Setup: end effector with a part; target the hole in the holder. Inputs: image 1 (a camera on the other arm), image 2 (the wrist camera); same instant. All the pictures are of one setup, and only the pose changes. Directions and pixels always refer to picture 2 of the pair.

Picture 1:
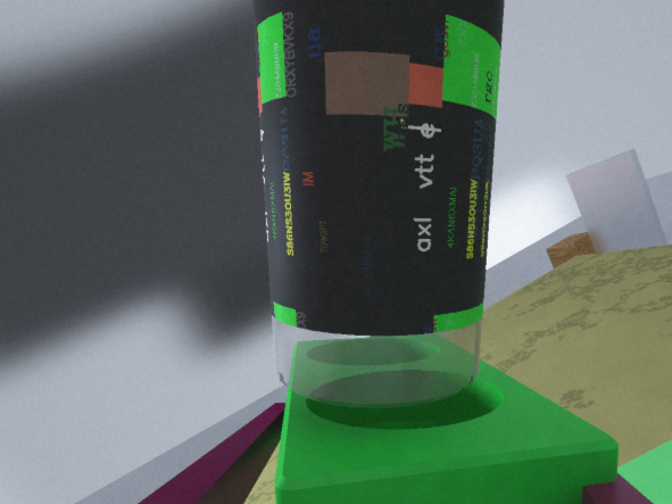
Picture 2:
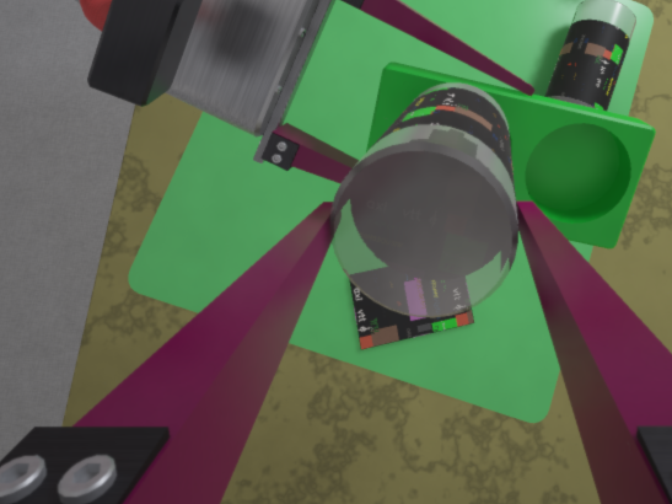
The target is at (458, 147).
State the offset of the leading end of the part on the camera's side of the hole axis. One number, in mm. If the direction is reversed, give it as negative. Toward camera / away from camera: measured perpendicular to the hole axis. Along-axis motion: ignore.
9.3

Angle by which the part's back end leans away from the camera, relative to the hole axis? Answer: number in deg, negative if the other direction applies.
-1

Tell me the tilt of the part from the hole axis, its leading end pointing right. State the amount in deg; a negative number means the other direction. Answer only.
6

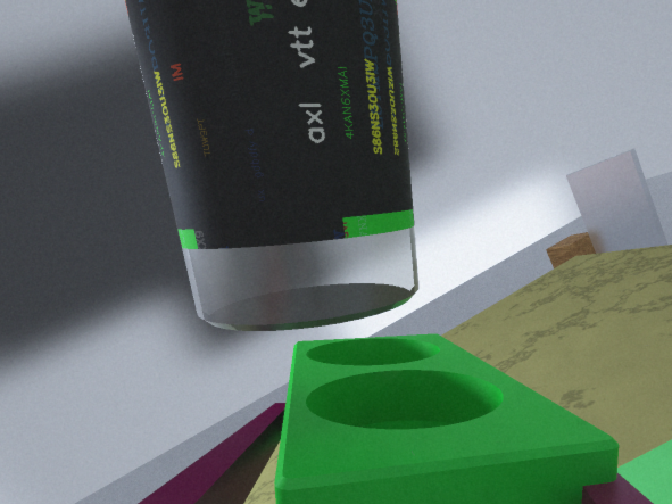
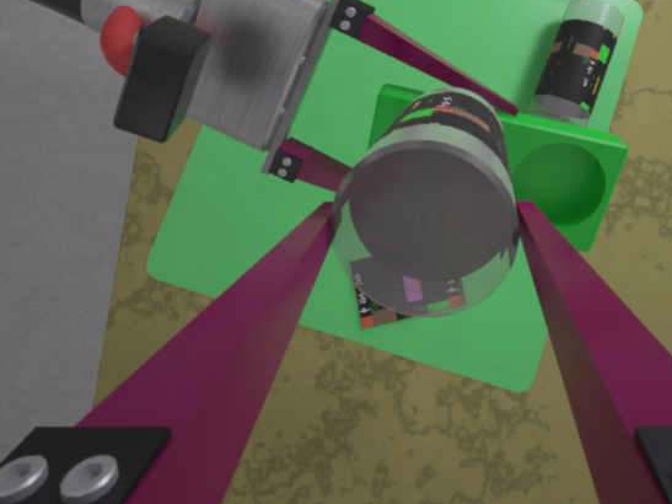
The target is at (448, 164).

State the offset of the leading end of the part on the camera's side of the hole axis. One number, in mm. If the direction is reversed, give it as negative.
25.8

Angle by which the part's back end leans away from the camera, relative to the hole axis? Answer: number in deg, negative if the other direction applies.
-7

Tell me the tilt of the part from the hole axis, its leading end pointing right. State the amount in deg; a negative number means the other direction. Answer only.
4
